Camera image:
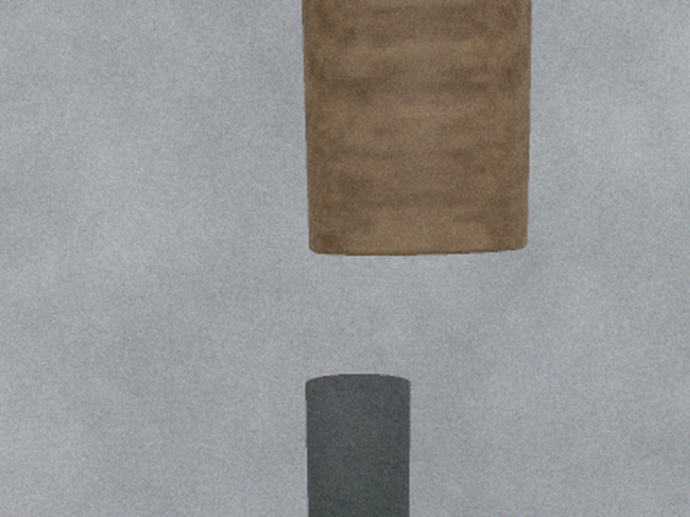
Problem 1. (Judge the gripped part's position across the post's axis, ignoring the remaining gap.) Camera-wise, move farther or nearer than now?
Farther
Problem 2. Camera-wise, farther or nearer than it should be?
Nearer
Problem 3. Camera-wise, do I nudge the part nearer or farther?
farther
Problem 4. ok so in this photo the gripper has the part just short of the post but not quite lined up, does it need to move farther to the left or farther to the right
farther to the left
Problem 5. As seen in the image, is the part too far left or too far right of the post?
Too far right
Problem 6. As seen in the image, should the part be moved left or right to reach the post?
Left
